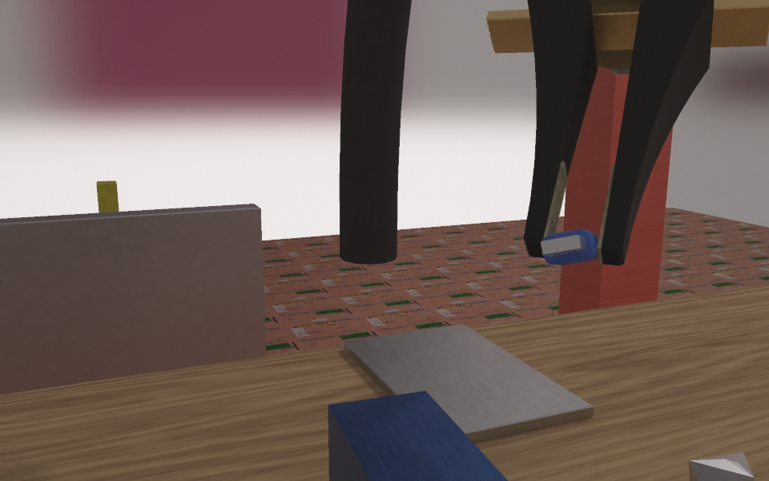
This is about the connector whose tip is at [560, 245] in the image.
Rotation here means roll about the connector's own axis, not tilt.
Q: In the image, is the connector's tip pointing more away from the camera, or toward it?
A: Toward
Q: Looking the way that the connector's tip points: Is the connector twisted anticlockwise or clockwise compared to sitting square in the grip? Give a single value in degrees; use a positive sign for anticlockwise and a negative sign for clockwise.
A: -15
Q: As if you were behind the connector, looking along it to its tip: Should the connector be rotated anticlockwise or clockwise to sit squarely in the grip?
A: Anticlockwise
